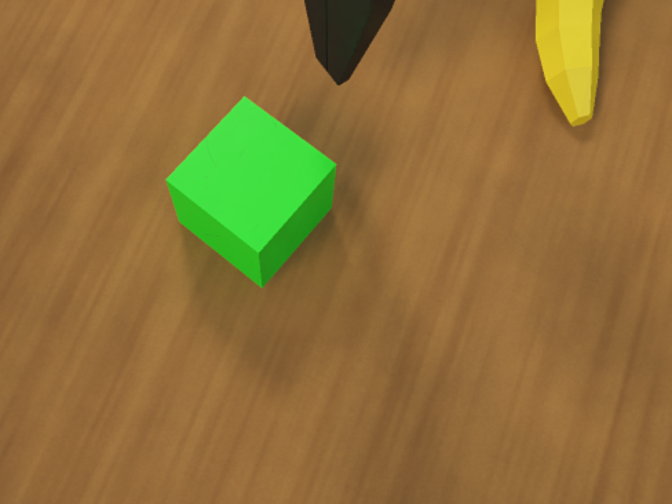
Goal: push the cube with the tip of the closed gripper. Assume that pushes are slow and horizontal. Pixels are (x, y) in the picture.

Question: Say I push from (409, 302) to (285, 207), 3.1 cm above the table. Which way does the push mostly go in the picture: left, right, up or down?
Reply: left

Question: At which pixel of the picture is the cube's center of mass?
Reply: (253, 194)

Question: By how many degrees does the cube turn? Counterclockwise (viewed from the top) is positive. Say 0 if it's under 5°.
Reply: 0
